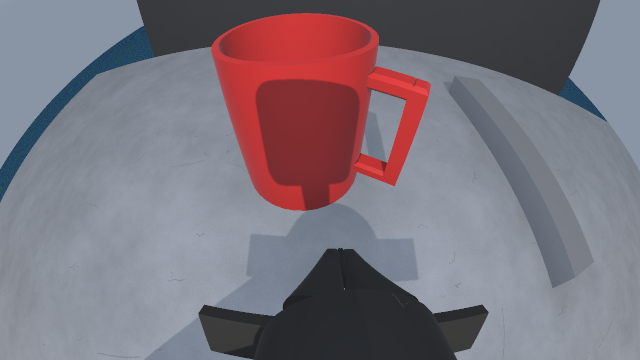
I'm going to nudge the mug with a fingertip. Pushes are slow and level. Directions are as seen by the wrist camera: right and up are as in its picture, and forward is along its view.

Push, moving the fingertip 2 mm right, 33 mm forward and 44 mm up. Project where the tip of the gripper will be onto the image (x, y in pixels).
(338, 175)

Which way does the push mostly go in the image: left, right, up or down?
up

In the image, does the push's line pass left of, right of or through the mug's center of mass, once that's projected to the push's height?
Right of it

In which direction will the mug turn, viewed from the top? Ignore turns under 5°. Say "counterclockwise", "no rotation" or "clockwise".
counterclockwise

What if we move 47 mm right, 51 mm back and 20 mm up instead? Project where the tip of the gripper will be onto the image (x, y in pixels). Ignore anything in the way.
(471, 235)
